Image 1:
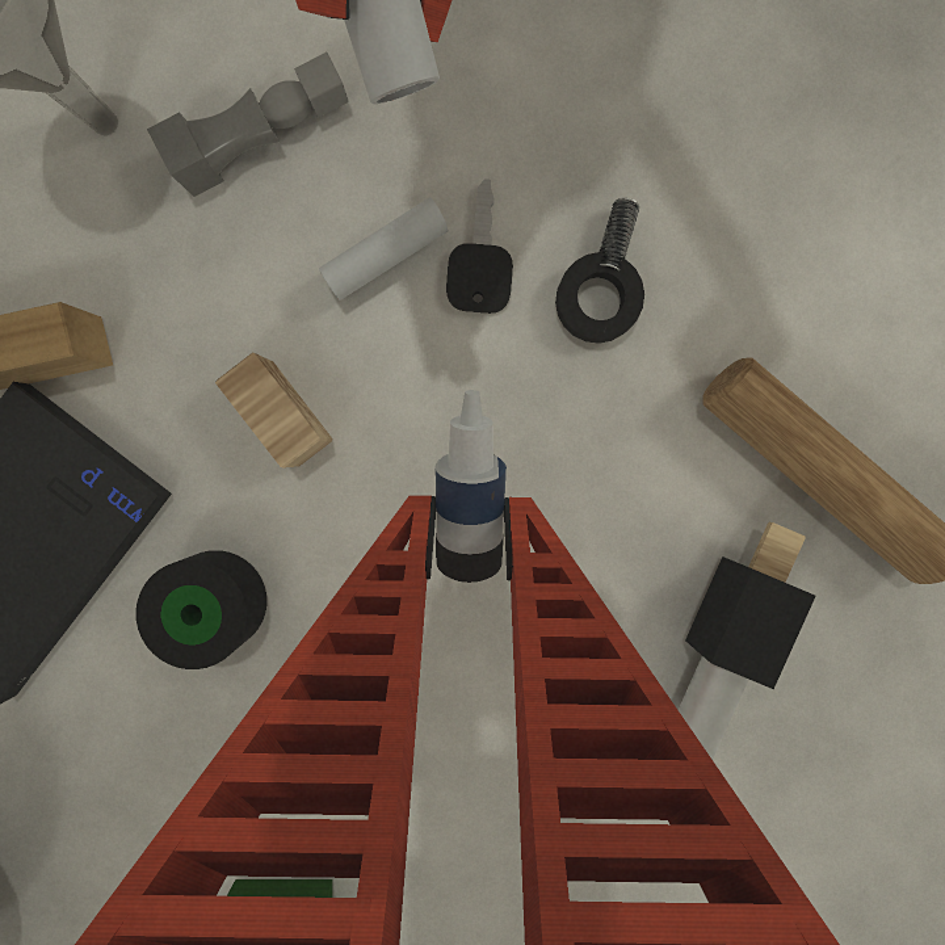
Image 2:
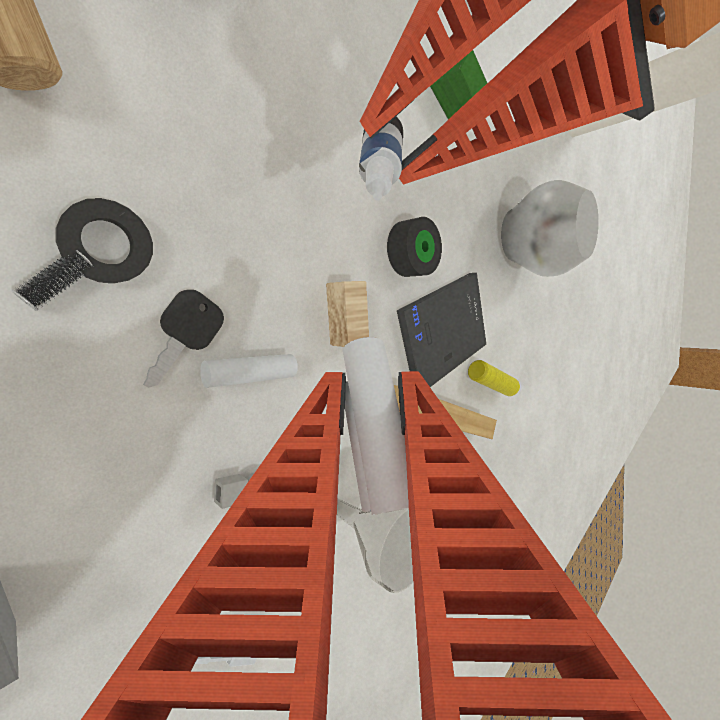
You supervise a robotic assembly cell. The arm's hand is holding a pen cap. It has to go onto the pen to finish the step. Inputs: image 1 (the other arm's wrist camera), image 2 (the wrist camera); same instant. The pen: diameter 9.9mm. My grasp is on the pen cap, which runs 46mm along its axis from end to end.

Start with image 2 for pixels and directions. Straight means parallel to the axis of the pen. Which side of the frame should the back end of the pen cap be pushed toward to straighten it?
Left
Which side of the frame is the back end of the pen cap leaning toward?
Right
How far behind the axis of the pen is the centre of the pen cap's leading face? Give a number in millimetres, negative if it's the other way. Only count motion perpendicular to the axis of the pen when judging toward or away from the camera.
+16.4
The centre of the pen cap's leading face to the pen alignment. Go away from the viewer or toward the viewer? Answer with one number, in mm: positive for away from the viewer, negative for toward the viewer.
-16.4
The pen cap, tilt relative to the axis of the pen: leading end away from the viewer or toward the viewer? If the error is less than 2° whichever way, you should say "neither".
toward
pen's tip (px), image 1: (472, 392)
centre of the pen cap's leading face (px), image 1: (405, 92)
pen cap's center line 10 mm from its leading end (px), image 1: (384, 18)
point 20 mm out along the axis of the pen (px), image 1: (474, 287)
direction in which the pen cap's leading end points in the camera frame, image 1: [0.28, 0.81, 0.52]
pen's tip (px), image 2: (377, 196)
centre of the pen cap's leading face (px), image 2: (363, 346)
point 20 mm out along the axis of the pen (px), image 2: (373, 235)
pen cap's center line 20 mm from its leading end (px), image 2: (376, 410)
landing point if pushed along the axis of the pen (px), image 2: (373, 236)
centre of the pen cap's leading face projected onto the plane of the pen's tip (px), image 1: (415, 375)
